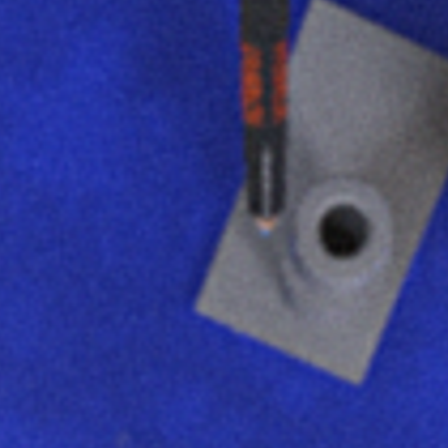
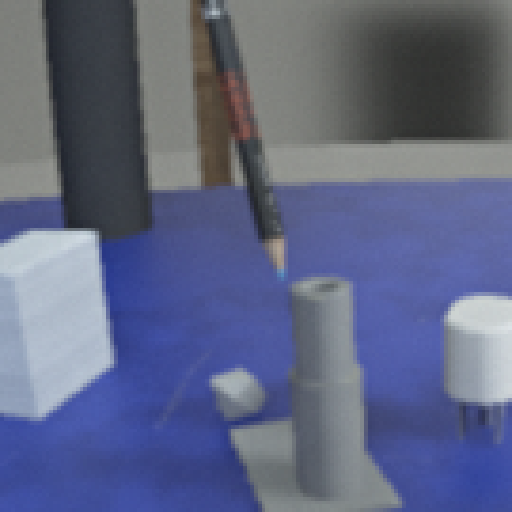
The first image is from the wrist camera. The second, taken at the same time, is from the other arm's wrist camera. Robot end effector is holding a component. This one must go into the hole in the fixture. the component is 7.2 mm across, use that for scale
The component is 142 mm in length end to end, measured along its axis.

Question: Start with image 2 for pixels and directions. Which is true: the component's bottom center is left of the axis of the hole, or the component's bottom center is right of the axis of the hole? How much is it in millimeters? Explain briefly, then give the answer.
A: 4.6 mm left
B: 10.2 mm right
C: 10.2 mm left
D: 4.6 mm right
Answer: Bottom at (282, 279), hole at (320, 285)
Gap along the axis ≈ 5.3 mm
Pushed straight in, it lands at (284, 298)
Its miss has a component of 37.0 px left
Scale that way ≈ 3.63 px/mm
Offset = 37.0 / 3.63 = 10.2 mm
Answer: C
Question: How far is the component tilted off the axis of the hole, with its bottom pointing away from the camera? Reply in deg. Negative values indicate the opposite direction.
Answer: -14
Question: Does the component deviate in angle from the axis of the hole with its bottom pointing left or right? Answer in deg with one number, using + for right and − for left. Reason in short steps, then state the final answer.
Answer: Bottom at (282, 279)
50 mm back along its center line: (237, 99)
If it were straight, that would be at (271, 93)
The difference has a component of 36.7 px left
At about 3.83 px/mm, that's 36.7 / 3.83 = 9.6 mm
Its top leans asin(9.6 / 50) = 11° that way, so its bottom points right
Answer: 11
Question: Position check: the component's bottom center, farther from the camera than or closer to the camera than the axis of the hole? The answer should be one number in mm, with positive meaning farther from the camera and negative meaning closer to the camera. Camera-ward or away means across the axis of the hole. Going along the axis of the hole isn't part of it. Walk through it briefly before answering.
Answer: Bottom at (282, 279), hole at (320, 285)
Gap along the axis ≈ 5.3 mm
Pushed straight in, it lands at (284, 298)
Its miss has a component of 10.5 px closer to the camera
Scale that way ≈ 1.13 px/mm
Offset = 10.5 / 1.13 = 9.3 mm
Answer: -9.3
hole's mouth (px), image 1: (343, 228)
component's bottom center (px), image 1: (265, 232)
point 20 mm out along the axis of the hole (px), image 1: (351, 209)
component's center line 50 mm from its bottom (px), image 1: (264, 59)
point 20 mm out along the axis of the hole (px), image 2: (316, 216)
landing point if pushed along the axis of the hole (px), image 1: (265, 237)
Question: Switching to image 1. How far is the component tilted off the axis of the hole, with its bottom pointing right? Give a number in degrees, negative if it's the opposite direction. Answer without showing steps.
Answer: 1
